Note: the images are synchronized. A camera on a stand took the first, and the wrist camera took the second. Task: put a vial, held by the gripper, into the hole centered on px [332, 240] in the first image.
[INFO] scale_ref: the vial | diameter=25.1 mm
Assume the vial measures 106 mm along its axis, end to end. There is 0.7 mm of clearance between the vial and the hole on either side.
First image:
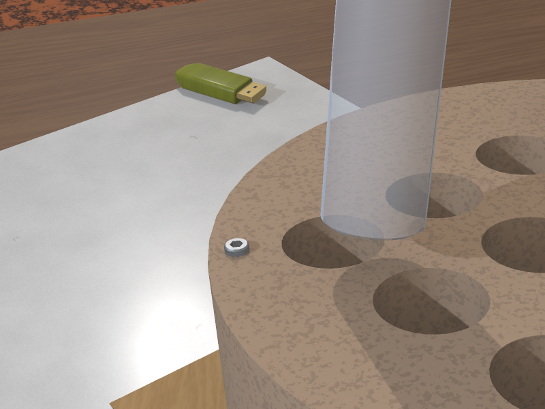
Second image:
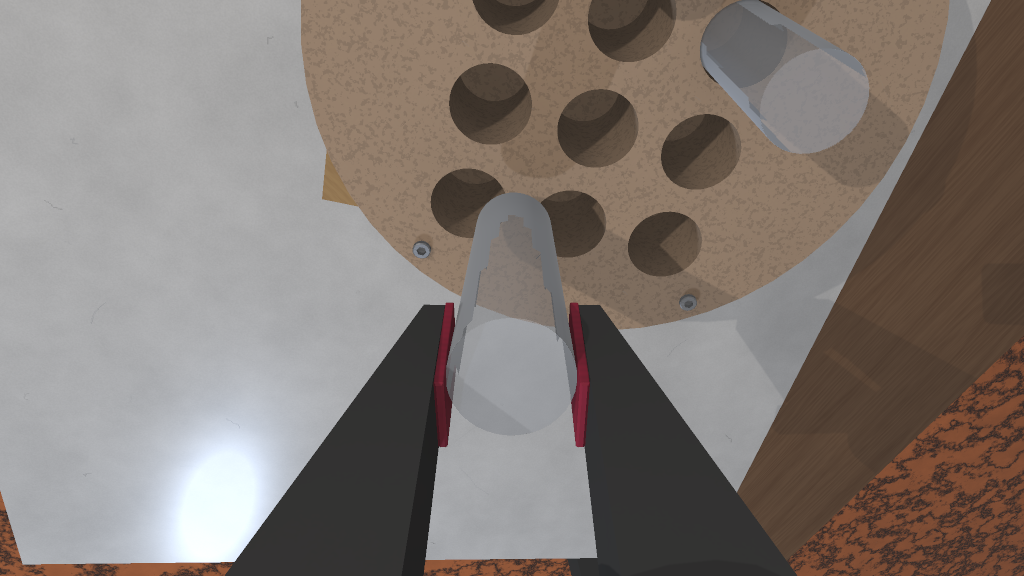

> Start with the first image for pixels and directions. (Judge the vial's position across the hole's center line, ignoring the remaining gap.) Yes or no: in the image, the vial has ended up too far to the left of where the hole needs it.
No

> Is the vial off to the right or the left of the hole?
It's off to the right.

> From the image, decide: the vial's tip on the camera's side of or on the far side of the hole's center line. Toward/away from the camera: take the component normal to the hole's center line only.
Camera's side

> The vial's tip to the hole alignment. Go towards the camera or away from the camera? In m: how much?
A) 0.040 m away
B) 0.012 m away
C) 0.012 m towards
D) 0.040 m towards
B

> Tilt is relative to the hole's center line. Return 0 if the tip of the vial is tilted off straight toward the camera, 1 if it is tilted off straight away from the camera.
0

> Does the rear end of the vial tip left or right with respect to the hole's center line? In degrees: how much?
Right, 7°

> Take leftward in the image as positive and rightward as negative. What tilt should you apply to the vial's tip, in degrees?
-7°
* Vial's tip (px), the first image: [372, 222]
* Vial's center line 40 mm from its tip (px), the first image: [388, 56]
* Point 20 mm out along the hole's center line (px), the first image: [328, 171]
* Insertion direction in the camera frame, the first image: [0.08, 0.88, 0.48]
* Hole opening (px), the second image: [469, 204]
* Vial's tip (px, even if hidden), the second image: [513, 228]
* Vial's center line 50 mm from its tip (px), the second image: [513, 279]
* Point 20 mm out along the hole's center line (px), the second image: [465, 231]
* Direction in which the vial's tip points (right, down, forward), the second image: [0.00, -0.34, 0.94]
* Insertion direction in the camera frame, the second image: [-0.01, -0.52, 0.85]
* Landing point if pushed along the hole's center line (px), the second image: [513, 213]
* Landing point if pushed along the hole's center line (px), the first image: [374, 264]

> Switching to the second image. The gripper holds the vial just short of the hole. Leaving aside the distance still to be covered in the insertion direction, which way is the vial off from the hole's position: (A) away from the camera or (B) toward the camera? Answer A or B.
A

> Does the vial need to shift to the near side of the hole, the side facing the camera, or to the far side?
near
